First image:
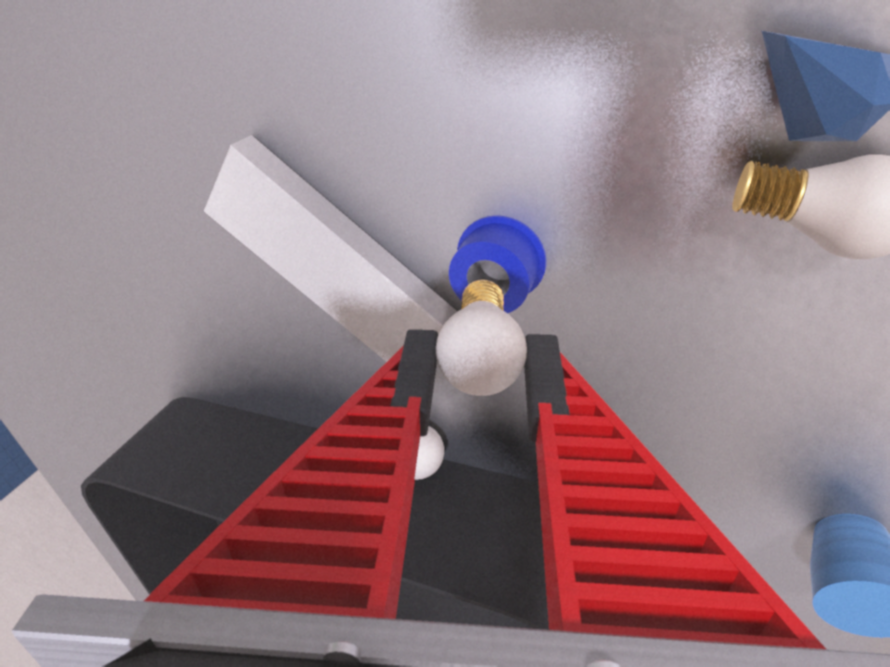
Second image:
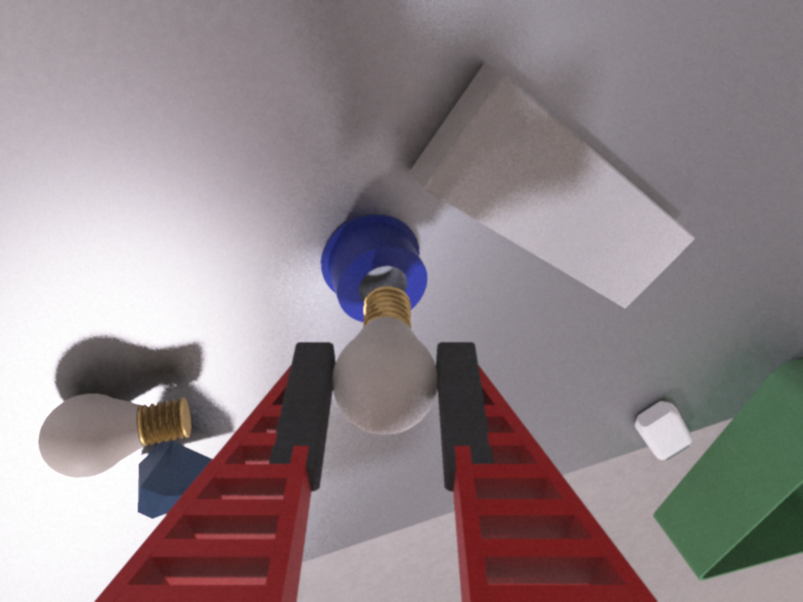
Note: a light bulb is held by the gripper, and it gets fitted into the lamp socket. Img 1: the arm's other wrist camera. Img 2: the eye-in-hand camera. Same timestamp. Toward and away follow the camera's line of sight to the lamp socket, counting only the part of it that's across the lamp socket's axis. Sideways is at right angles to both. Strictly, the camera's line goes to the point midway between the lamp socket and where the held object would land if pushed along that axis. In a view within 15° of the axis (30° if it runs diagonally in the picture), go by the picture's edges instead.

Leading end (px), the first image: (482, 296)
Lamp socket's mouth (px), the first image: (488, 280)
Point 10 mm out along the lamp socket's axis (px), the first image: (477, 297)
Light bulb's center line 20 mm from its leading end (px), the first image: (481, 336)
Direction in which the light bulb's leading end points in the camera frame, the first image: [0.07, -0.58, 0.81]
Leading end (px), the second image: (387, 303)
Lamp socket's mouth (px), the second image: (383, 287)
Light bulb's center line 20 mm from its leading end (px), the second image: (385, 360)
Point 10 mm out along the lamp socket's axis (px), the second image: (393, 310)
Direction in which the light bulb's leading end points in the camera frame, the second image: [0.00, -0.64, 0.77]
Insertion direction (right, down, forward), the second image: [-0.29, -0.59, 0.75]
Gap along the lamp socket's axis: 7.9 mm
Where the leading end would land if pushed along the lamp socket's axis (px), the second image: (379, 285)
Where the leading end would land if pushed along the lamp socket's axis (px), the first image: (490, 283)
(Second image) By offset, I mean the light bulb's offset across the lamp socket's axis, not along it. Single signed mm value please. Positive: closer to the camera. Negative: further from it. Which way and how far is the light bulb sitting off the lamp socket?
1.1
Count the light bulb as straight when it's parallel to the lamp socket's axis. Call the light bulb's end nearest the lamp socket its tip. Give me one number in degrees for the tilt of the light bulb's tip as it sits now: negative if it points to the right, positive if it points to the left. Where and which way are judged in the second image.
-16°
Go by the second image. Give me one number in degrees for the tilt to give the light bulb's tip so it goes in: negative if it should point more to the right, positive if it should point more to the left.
+16°
